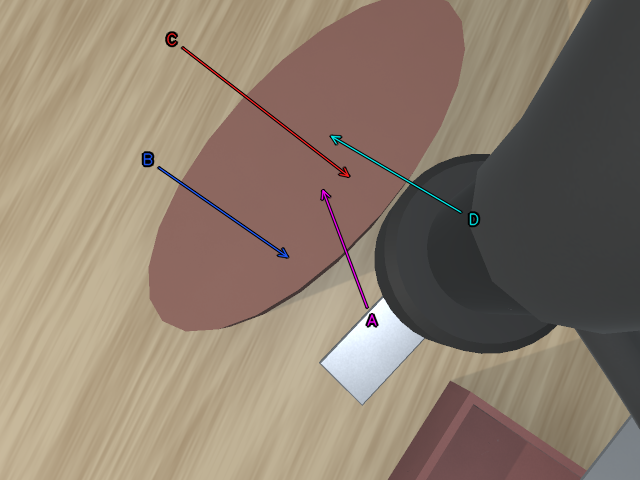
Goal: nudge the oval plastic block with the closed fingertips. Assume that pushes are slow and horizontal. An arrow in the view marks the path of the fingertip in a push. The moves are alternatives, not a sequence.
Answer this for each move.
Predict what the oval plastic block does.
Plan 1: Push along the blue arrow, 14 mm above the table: It slides, and turns counterclockwise by about 30° (seen from above).
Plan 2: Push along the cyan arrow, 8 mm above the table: It slides, and turns counterclockwise by about 15° (seen from above).
